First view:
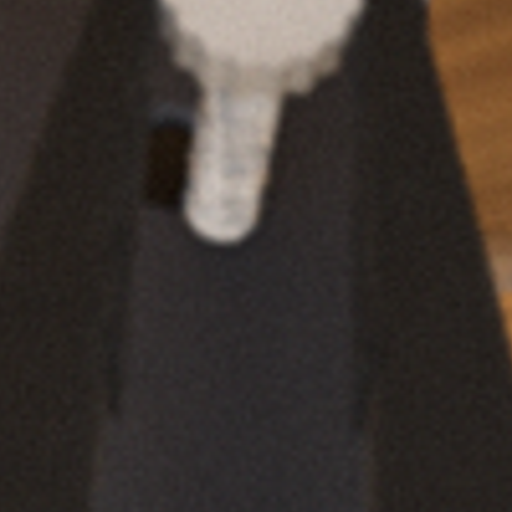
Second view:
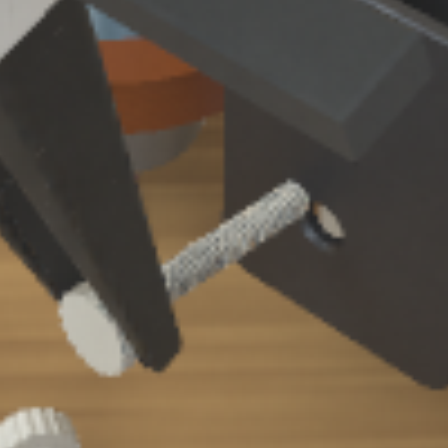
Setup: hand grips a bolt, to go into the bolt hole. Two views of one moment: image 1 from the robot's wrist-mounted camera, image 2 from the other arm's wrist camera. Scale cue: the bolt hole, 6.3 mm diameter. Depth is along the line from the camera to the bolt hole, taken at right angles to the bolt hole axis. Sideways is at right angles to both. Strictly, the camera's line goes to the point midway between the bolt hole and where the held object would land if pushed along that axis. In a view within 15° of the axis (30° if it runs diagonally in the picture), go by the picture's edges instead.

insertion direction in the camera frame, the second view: [0.66, -0.47, 0.58]
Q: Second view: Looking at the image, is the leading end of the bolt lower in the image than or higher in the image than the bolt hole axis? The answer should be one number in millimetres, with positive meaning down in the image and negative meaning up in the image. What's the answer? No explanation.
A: -5
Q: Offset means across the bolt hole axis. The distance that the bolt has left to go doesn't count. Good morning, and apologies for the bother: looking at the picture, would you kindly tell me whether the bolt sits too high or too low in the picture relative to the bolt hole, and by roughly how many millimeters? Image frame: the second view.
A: Too high, by 5 mm
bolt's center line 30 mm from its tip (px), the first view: [253, 19]
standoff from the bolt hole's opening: 1 mm
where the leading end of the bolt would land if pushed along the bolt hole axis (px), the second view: [300, 194]
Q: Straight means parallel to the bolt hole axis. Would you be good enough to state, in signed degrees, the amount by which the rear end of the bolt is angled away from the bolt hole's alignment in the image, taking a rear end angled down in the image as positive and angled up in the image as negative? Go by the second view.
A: -1.7°
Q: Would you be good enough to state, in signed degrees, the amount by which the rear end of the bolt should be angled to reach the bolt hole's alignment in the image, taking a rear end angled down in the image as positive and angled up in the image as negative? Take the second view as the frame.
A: +1.7°
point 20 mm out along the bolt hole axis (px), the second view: [218, 302]
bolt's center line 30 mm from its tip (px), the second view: [132, 307]
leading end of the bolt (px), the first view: [221, 205]
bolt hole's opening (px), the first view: [170, 156]
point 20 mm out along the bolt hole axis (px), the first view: [174, 35]
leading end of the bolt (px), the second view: [297, 197]
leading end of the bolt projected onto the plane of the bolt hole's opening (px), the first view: [221, 209]
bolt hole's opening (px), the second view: [320, 227]
